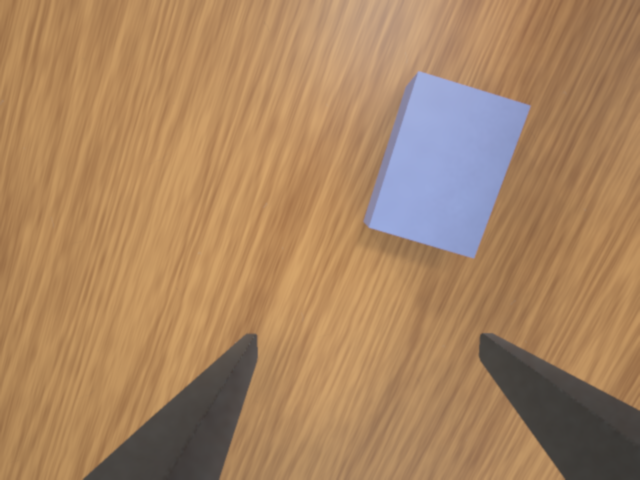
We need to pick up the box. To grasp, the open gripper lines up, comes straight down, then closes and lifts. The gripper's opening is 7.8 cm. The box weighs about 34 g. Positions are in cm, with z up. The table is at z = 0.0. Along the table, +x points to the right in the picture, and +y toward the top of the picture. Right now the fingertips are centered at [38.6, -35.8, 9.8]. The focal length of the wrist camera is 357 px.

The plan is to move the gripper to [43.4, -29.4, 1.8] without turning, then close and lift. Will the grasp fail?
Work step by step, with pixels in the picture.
Open fingertips: [369, 169] and [514, 168]
Their height above the table: 1.8 cm
Way in: clear.
The fingers overlap it by 1.0 cm from their tips.
Width at the pads: 6.4 cm
Once gripped, the pads press on it about 15° from head-on.
Weight: about 34 g
Center of mass: [438, 169], 0.0 cm horizontally from the middle of where it's gripped
The pads can hold that.
Answer: No
